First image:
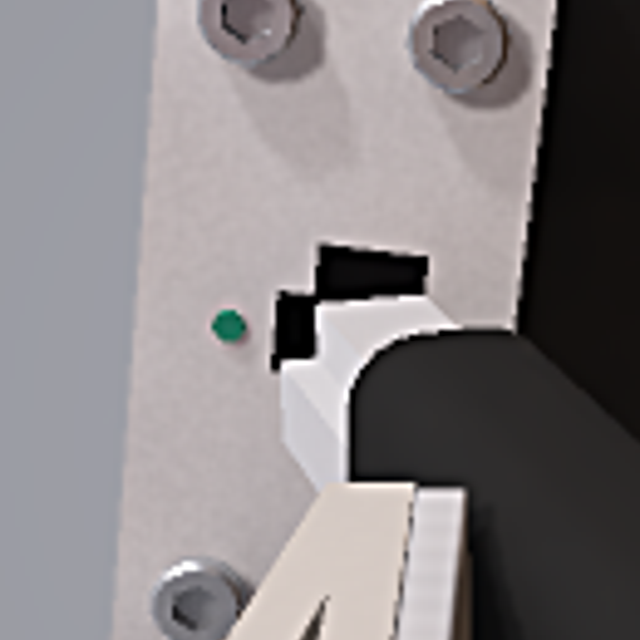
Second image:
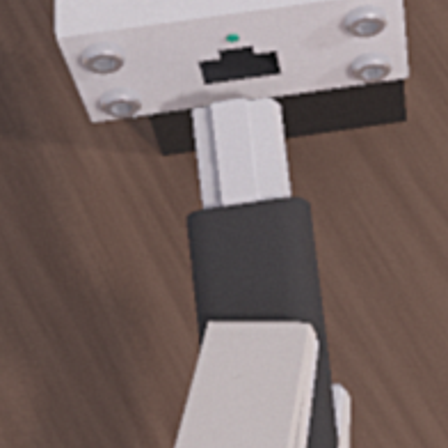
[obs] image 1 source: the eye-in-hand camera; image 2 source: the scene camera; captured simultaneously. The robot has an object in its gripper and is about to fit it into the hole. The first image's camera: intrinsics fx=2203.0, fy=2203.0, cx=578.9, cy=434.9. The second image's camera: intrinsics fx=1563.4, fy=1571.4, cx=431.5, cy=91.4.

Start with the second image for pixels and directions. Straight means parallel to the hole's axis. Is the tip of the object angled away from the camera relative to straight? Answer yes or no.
no
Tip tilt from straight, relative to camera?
20° toward the camera.
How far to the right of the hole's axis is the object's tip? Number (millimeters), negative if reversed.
-1.1
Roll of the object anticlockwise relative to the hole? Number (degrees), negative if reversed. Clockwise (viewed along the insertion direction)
7
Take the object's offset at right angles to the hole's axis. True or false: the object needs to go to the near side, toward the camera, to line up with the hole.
True
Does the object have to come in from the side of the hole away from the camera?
Yes
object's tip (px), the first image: (370, 389)
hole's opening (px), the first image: (364, 341)
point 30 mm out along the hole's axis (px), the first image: (318, 509)
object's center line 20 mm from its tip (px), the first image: (476, 516)
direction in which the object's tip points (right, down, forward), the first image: [-0.36, -0.35, 0.86]
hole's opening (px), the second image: (240, 67)
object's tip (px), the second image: (236, 106)
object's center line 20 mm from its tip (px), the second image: (252, 240)
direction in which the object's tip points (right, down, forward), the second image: [-0.14, -0.97, 0.19]
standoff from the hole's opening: 5.9 mm
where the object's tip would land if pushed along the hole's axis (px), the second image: (233, 72)
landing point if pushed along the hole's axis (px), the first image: (377, 361)
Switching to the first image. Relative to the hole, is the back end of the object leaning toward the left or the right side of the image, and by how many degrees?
Toward the right side, 20 degrees
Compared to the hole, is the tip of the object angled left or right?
Left.
